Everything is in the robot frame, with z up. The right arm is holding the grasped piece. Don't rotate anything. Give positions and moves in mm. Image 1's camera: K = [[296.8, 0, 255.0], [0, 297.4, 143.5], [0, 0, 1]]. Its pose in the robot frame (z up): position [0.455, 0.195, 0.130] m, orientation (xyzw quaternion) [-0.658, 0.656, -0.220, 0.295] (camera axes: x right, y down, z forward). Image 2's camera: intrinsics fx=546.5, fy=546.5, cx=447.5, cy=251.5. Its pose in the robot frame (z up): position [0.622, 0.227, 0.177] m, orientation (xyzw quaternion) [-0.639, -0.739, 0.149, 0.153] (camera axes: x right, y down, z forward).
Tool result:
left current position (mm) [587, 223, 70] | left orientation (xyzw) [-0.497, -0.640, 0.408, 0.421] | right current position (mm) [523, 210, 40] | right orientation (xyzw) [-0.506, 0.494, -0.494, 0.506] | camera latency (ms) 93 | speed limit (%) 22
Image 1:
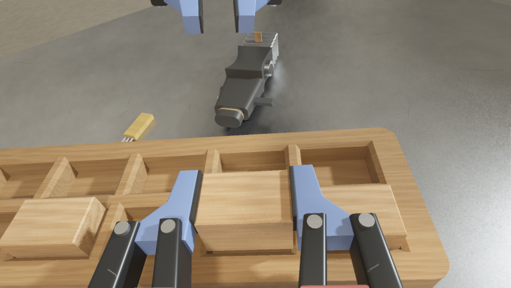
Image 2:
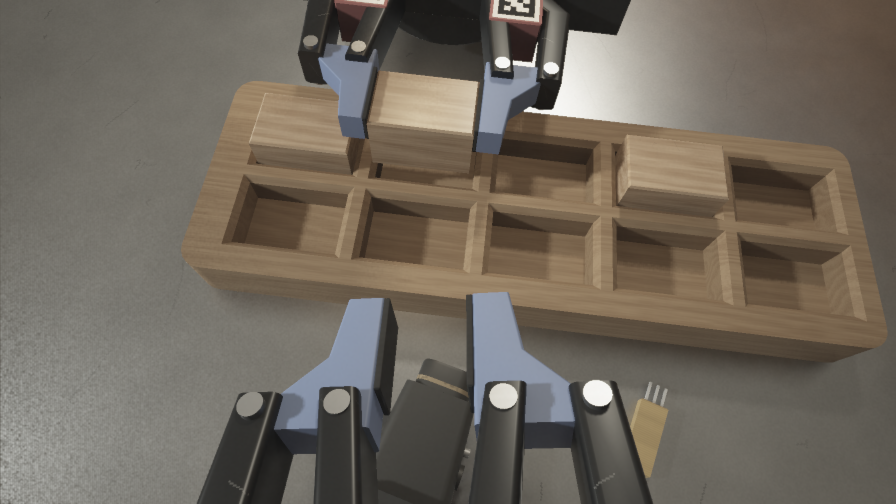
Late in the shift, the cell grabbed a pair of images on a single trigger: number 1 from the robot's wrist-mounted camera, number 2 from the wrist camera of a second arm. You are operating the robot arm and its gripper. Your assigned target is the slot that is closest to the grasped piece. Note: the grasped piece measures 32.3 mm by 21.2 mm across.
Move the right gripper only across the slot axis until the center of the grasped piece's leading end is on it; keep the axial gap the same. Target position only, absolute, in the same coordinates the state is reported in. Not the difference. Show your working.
Now at [523, 210, 40]
Move by [2, 1, 0]
x: 523 + 2 = 525
y: 210 + 1 = 211
z: 40 + 0 = 40
Answer: [525, 211, 40]
